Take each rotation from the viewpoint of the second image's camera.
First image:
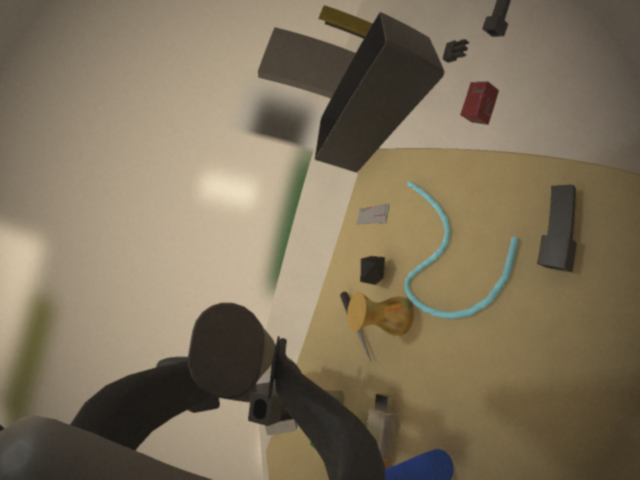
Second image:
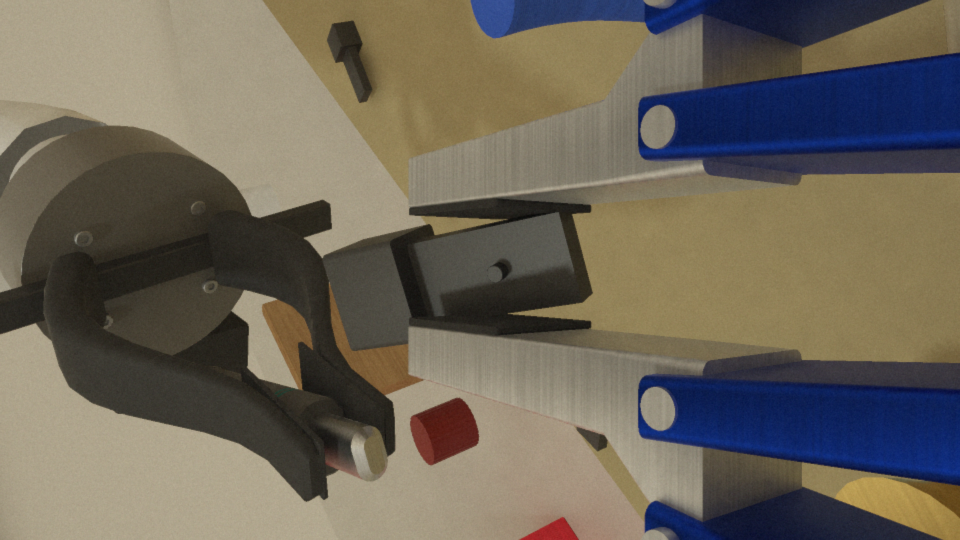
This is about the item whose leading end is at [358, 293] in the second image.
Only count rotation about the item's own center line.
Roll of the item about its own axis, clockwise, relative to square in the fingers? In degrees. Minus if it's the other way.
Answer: -15.6
